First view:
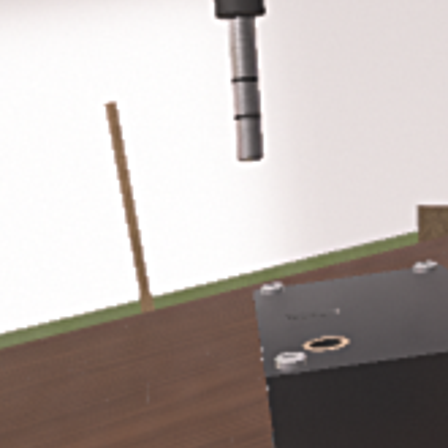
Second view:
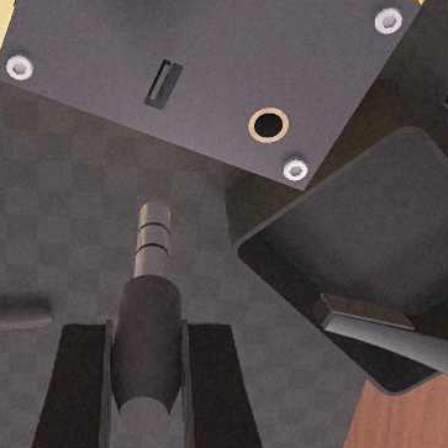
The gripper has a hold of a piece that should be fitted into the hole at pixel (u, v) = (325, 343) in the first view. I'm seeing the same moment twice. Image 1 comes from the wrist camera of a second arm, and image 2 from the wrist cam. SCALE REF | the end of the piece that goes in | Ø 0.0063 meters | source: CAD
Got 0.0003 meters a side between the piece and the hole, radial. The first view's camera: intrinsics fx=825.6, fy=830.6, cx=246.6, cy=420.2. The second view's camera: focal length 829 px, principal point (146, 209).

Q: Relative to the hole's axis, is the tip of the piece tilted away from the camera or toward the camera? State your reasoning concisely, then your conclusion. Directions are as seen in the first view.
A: If it were straight, the piece would be seen about 87° from end-on
It's seen about 91° from end-on
Its tail end leans 91 - 87 = 4° away from the camera, so its tip points toward the camera
=> Toward
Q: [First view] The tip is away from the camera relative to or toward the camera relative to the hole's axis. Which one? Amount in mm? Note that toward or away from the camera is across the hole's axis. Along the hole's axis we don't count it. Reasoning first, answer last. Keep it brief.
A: The first view: tip at (250, 162), hole at (325, 343)
The second view: tip at (155, 212), hole at (268, 125)
Let g be the gap along the axis, d the offset away from the first view's camera, and s the offset to the right in the first view
s ≈ -11.6 mm
In the first view it looks 42.3 mm out along the axis: 0.96 g + 0.27 d + 0.01 s = 42.3
In the second view it looks -26.5 mm across the axis (right is positive): -0.74 d + 0.67 s = -26.5
Solving: g = 37.1 mm, d = 25.3 mm
=> Away, 25.3 mm
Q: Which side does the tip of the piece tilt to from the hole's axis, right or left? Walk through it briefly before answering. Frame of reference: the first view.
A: Tip at (250, 162)
30 mm back along its center line: (240, 15)
If it were straight, that would be at (231, 15)
The difference has a component of 8.7 px right
At about 4.68 px/mm, that's 8.7 / 4.68 = 1.9 mm
Its tail end leans asin(1.9 / 30) = 4° that way, so its tip points left
=> Left
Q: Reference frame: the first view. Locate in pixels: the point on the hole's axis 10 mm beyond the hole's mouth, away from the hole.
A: (320, 297)
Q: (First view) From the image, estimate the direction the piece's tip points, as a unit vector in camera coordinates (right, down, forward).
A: [0.07, 0.96, 0.28]
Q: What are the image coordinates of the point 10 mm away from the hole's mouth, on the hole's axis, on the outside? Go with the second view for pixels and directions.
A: (273, 146)
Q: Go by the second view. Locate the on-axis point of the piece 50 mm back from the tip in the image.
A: (145, 378)
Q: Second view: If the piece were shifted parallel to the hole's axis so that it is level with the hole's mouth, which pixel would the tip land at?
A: (153, 123)
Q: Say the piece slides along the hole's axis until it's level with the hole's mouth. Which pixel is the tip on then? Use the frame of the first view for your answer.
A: (271, 321)
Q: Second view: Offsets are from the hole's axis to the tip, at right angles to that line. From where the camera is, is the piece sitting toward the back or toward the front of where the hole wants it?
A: front
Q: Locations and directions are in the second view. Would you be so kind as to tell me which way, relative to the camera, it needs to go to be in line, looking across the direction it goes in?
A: Away from the camera
